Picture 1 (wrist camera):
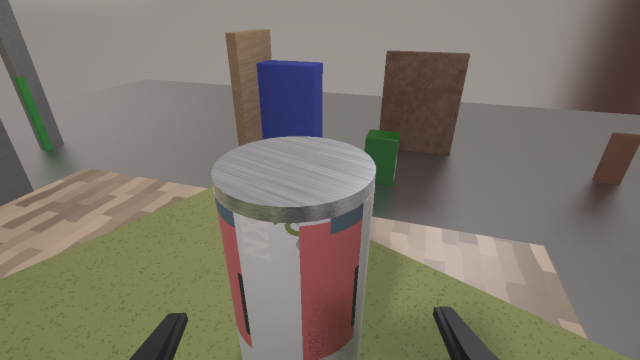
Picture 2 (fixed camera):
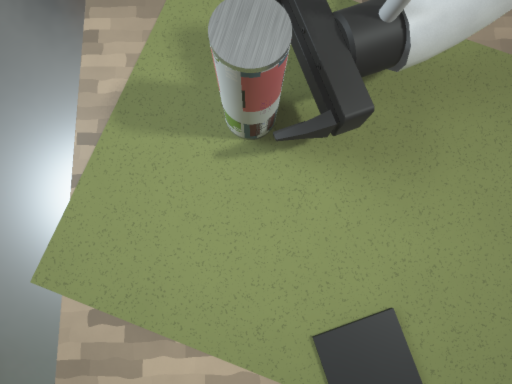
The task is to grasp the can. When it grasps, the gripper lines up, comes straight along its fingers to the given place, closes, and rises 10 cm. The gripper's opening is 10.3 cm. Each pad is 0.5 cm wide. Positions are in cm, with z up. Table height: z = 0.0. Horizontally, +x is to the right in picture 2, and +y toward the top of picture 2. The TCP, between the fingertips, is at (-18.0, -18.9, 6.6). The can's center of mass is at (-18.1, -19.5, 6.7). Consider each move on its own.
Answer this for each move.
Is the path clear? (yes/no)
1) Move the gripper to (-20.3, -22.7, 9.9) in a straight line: no
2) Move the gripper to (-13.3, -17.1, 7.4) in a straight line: yes
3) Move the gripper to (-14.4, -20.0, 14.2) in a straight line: yes
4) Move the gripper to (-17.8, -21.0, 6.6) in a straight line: yes
